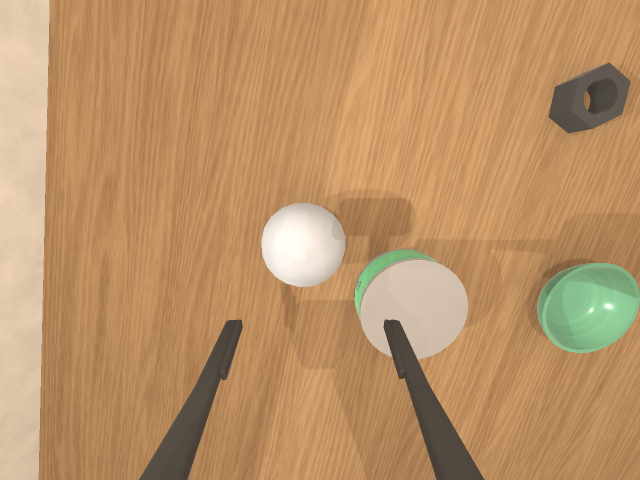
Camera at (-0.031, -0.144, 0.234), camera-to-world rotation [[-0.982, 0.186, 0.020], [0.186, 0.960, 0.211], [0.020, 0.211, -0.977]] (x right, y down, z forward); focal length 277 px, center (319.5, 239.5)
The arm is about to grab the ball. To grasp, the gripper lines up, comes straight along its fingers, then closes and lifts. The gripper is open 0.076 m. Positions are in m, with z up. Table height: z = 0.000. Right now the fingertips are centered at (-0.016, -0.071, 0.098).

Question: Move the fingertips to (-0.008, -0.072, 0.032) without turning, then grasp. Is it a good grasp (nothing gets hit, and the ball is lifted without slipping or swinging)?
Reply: No.
